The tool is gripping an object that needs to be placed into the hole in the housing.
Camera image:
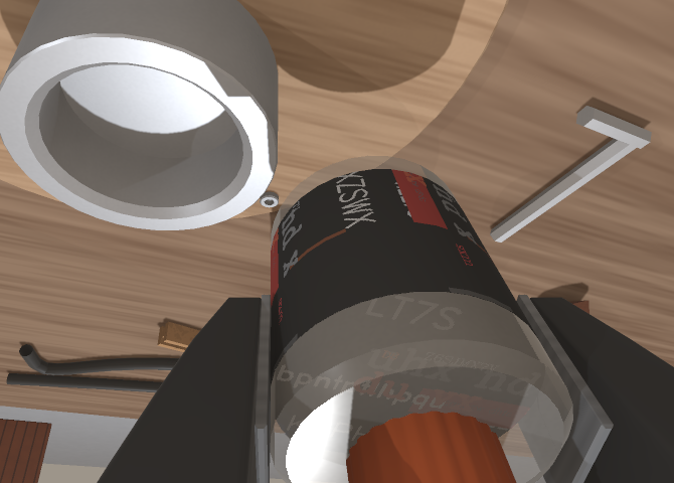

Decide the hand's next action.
Tilt the object's rear end 21° away from the camera, pivoting on its leading end. Shift the object 46 mm left and 8 mm towards the camera. Then push it straight in.
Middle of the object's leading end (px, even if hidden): [363, 236]
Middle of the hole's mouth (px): [143, 154]
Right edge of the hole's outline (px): [242, 159]
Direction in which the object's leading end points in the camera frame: [-0.02, -0.57, 0.82]
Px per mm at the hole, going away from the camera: 3.5
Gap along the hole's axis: 13 mm
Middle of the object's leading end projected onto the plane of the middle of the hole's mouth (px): [358, 188]
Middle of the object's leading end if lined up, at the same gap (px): [133, 205]
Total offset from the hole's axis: 46 mm
